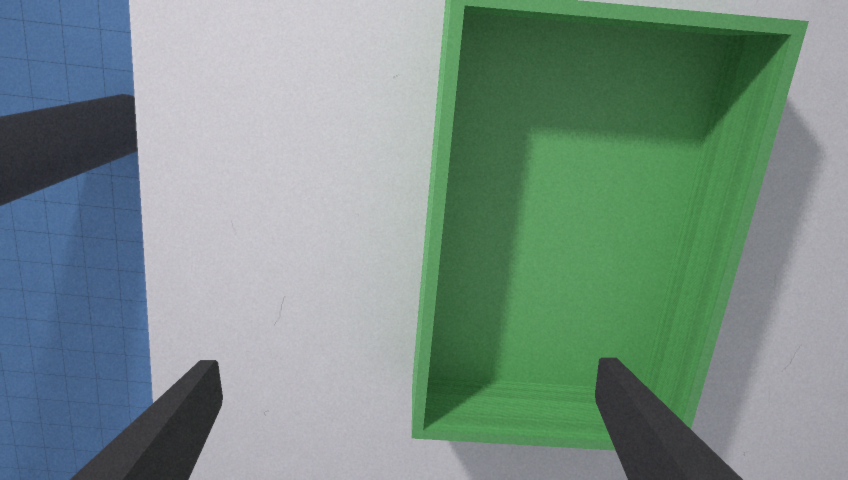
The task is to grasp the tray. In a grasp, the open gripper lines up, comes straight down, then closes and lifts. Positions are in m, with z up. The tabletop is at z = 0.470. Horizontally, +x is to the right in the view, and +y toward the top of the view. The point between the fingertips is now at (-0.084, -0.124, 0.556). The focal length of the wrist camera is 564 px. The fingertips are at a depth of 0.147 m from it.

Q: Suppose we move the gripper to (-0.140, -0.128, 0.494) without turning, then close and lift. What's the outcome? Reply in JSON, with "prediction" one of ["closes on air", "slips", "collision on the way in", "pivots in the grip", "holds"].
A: {"prediction": "closes on air"}

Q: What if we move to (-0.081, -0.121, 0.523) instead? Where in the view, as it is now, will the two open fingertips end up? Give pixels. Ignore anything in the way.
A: (265, 313) and (577, 311)

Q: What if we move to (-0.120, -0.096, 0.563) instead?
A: (38, 296) and (464, 294)
